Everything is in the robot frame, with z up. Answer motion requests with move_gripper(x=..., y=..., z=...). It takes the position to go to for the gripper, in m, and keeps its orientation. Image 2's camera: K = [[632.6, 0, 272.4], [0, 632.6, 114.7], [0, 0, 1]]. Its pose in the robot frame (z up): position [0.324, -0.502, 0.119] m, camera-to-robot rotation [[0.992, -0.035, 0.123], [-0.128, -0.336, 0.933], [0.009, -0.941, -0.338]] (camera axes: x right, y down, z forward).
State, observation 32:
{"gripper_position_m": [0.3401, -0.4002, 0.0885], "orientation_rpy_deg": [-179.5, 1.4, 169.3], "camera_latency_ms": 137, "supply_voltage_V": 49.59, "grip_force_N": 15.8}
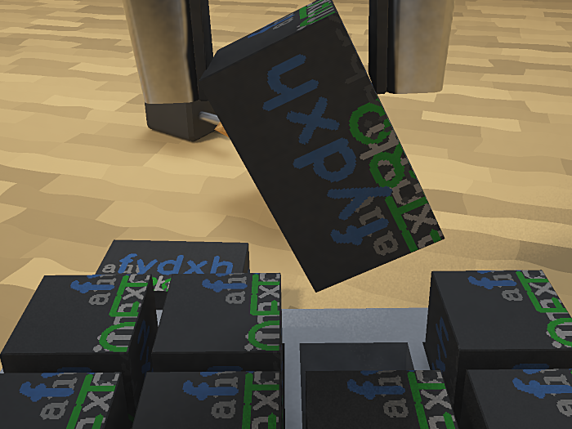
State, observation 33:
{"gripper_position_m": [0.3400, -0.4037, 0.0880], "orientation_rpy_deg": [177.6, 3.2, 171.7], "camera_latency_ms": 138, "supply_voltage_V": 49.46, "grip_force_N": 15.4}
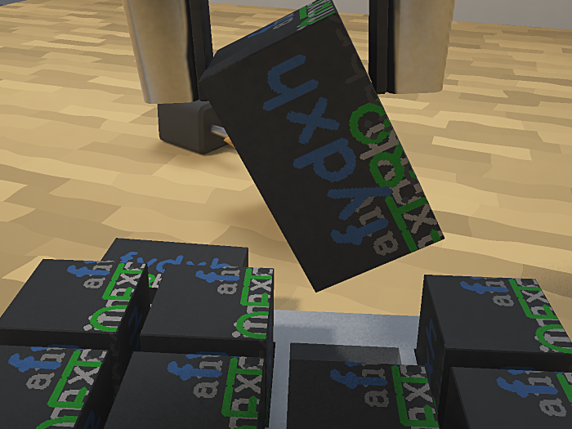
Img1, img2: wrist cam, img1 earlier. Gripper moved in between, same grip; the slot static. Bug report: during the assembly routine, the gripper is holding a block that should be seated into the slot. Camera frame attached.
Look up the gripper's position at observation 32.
[0.3401, -0.4002, 0.0885]
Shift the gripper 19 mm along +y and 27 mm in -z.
move_gripper(x=0.3400, y=-0.3847, z=0.0610)
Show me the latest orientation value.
[177.6, 3.2, 171.7]
